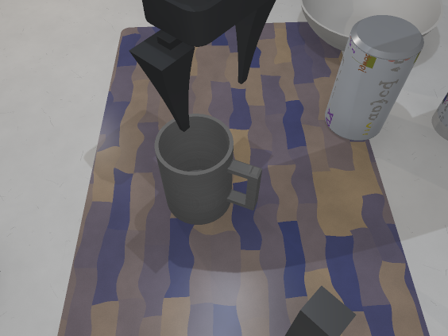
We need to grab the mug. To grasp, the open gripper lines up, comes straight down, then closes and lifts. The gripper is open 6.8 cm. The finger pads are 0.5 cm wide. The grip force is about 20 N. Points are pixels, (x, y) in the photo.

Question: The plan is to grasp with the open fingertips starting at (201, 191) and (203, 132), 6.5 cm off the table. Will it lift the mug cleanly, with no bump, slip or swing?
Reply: No.
